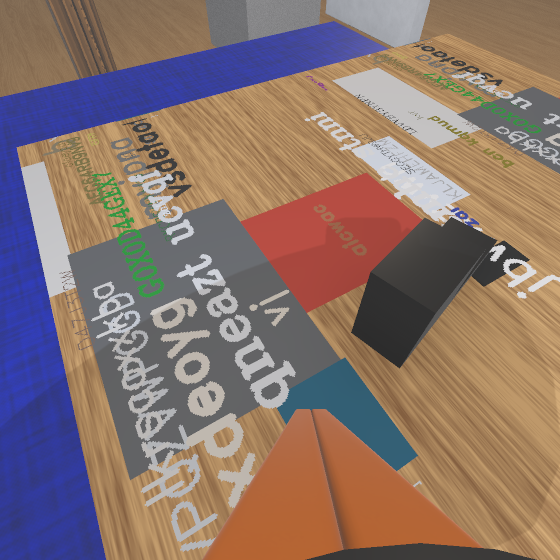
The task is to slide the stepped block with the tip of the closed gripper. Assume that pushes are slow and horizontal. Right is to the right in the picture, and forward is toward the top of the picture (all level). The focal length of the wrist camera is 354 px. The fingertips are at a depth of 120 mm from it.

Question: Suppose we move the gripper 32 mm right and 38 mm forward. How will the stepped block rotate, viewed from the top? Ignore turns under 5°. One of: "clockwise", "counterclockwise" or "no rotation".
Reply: no rotation
